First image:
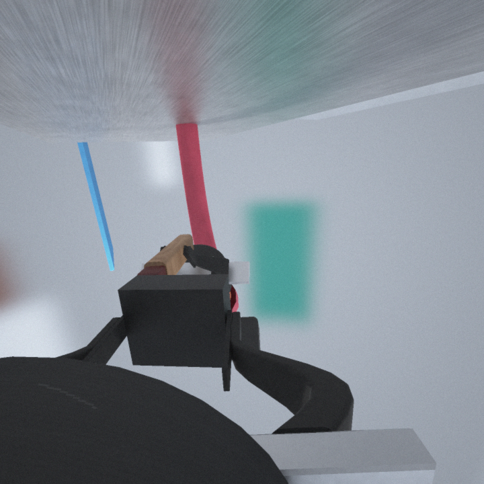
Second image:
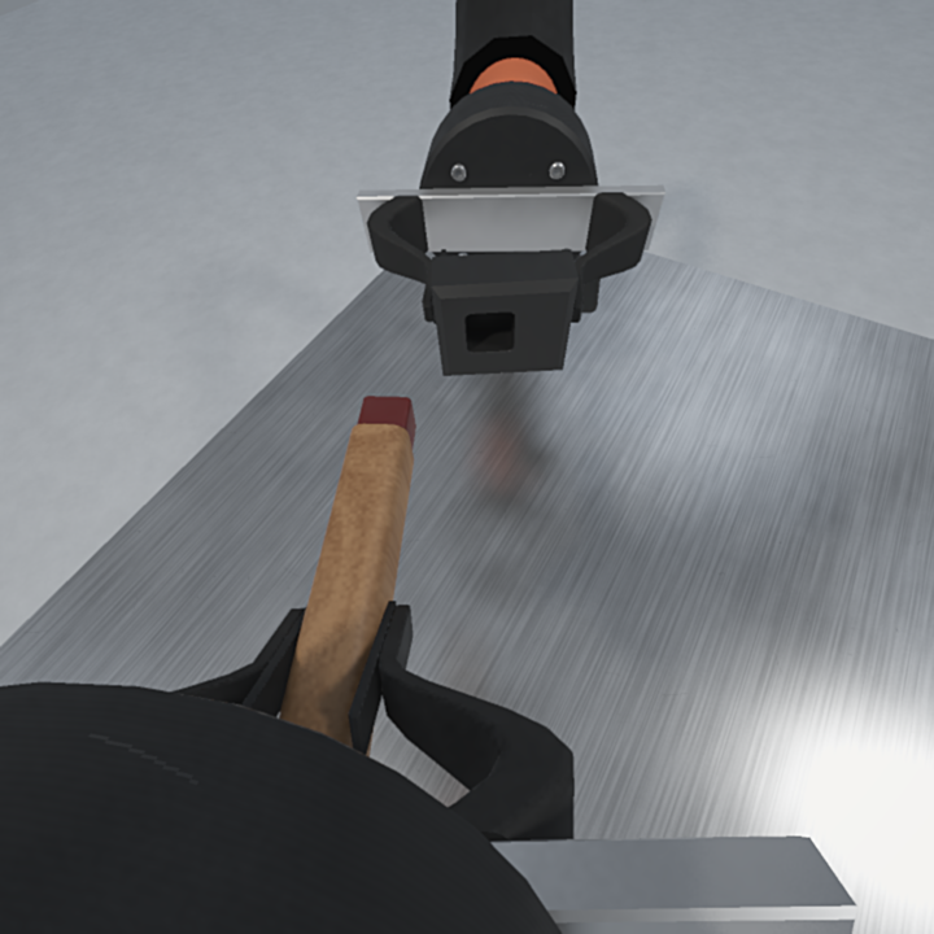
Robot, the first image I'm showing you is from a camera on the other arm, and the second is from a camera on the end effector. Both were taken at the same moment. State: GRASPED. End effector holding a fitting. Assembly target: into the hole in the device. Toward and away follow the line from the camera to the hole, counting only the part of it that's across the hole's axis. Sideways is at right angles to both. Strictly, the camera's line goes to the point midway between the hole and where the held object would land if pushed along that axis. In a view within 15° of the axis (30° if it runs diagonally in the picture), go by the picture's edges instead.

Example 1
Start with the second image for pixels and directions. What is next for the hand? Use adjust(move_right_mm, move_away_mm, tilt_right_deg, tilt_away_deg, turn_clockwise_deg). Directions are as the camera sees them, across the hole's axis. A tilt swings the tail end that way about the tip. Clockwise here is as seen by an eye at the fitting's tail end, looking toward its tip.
adjust(26.8, -4.2, 4, -1, -1)
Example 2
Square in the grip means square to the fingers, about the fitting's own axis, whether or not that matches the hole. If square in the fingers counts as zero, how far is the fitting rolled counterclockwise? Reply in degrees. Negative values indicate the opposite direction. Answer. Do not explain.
-1.4
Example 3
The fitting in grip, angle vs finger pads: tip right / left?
right
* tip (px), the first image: (149, 283)
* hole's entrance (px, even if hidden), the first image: (179, 311)
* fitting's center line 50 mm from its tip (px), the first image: (174, 255)
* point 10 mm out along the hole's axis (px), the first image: (186, 300)
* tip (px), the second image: (391, 411)
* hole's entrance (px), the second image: (490, 333)
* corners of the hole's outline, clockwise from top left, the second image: (464, 314), (515, 311), (513, 350), (467, 353)
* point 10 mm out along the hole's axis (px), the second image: (492, 357)
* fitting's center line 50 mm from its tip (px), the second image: (353, 602)
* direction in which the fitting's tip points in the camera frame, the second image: [0.06, -0.83, 0.55]
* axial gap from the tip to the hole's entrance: 26.7 mm
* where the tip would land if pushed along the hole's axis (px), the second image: (397, 342)
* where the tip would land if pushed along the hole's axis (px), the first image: (121, 308)
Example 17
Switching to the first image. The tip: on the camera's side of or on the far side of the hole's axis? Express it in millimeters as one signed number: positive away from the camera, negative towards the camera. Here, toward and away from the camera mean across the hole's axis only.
17.9
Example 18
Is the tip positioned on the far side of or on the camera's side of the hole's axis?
far side
